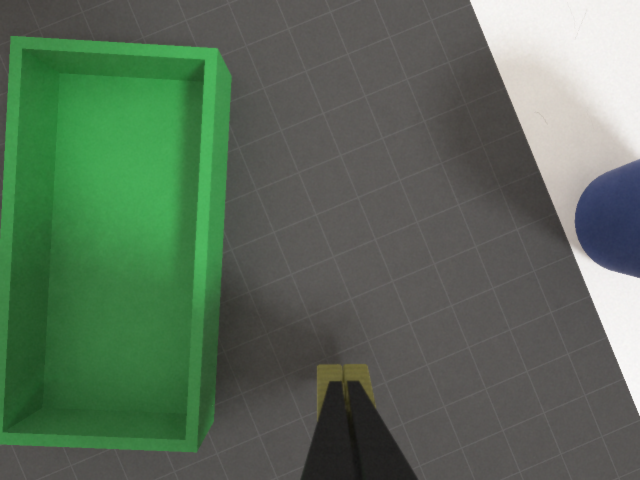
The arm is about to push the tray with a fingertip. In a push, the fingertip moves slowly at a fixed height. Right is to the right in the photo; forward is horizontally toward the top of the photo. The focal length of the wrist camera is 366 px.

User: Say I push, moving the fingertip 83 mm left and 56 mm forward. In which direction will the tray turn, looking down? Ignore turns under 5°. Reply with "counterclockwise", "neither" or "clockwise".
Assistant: neither

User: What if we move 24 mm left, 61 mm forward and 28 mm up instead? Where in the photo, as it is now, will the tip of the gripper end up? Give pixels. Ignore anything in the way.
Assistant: [263, 209]

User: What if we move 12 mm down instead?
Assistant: [339, 371]
